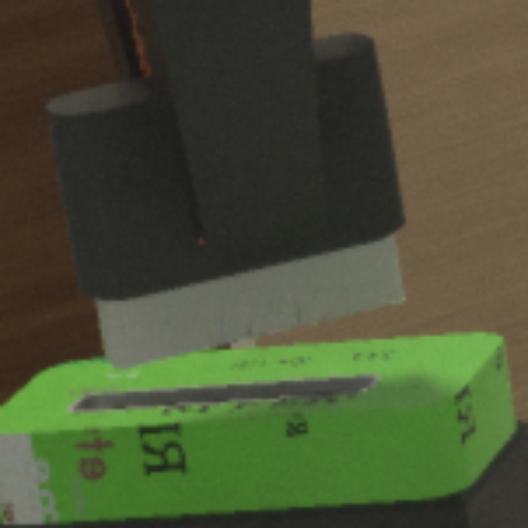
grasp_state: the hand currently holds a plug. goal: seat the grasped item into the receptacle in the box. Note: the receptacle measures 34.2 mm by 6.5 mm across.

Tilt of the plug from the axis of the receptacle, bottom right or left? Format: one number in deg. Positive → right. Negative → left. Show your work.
Bottom at [256, 329]
10 mm back along its center line: [241, 245]
If it were straight, that would be at [243, 243]
The difference has a component of 1.8 px left
At about 9.16 px/mm, that's 1.8 / 9.16 = 0.2 mm
Its top leans asin(0.2 / 10) = 1° that way, so its bottom points right
=> +1
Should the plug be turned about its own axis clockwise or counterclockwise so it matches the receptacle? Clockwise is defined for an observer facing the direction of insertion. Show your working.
Across its bottom, its midline runs from [110, 365] to [400, 295]
Matched to the receptacle, that would run from [112, 339] to [401, 319]
So it's rolled about 31° counterclockwise
=> Clockwise
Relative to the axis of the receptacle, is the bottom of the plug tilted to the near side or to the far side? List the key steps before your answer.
Bottom at [256, 329]
10 mm back along its center line: [241, 245]
If it were straight, that would be at [243, 243]
The difference has a component of 1.3 px to the near side
At about 2.11 px/mm, that's 1.3 / 2.11 = 0.6 mm
Its top leans asin(0.6 / 10) = 3° that way, so its bottom points to the far side
=> Far side
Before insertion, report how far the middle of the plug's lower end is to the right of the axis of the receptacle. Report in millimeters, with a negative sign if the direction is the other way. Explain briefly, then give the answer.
Bottom at [256, 329], receptacle at [223, 394]
Gap along the axis ≈ 7.3 mm
Pushed straight in, it lands at [266, 392]
Its miss has a component of 42.3 px right
Scale that way ≈ 9.09 px/mm
Offset = 42.3 / 9.09 = 4.7 mm
=> +4.7
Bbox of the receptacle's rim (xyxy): [68, 375, 378, 412]
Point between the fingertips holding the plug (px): [245, 219]
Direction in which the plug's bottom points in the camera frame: [0.11, 0.94, 0.31]
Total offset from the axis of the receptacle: 5.2 mm
